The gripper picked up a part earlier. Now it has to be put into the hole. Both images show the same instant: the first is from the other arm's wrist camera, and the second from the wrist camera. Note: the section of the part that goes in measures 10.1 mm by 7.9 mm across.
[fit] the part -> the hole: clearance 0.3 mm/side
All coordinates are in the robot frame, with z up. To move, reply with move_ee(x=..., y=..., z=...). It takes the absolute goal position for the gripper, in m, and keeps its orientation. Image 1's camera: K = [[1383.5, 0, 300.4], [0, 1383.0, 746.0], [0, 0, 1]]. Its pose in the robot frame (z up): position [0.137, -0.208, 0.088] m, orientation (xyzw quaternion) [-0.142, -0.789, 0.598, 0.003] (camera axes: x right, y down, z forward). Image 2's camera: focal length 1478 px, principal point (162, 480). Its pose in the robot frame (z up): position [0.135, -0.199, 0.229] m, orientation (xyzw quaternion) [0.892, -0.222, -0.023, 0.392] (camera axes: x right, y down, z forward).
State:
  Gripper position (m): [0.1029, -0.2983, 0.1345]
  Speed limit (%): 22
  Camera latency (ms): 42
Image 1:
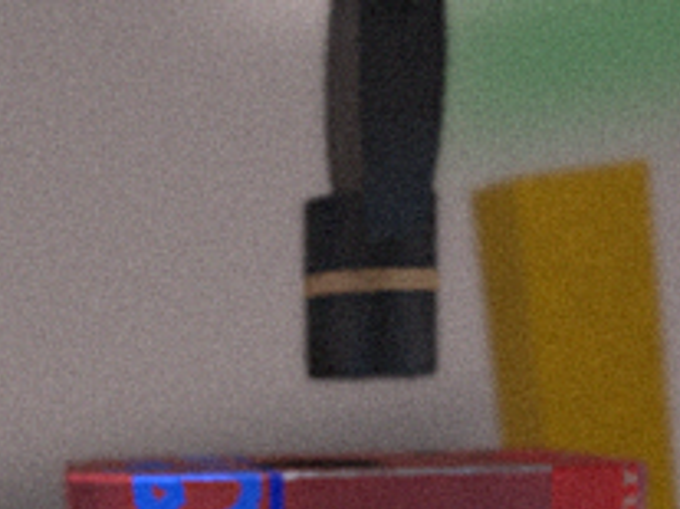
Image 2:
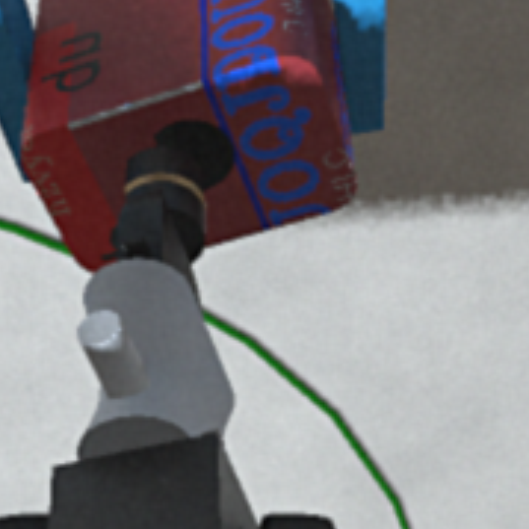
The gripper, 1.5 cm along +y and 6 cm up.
move_ee(x=0.1029, y=-0.2833, z=0.1945)
